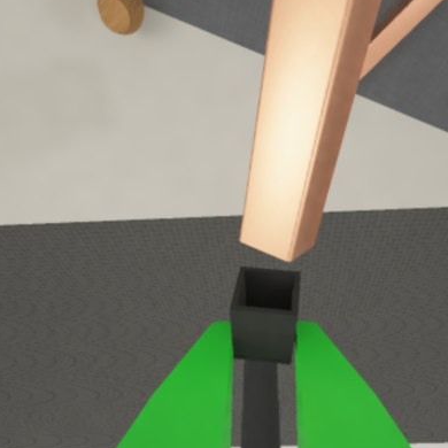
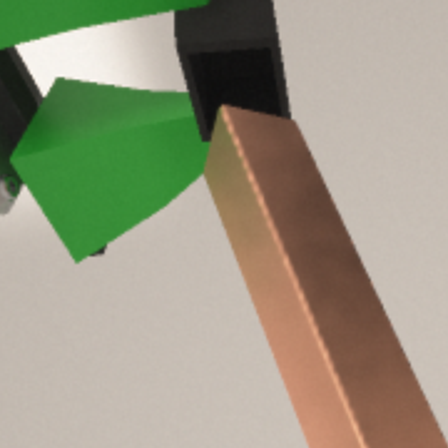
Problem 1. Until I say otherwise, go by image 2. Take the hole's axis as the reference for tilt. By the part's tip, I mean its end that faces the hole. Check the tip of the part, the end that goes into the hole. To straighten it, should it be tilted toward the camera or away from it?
Away from it
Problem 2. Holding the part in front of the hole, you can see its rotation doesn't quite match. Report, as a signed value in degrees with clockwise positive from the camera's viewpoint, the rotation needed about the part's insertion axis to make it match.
-26 degrees
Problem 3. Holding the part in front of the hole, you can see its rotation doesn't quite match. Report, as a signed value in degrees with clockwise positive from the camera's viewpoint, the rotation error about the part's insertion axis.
+26 degrees
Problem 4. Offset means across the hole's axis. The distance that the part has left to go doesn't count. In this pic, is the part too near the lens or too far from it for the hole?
Too far
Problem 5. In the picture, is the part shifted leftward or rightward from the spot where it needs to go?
It's shifted rightward.
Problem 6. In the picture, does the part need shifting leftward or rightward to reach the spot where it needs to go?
It needs shifting leftward.
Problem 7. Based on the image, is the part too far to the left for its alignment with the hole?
No
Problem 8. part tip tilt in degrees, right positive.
-13
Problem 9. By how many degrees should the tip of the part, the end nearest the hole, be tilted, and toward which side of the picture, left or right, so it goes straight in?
13° to the right
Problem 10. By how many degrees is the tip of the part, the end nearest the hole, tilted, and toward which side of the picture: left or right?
13° to the left
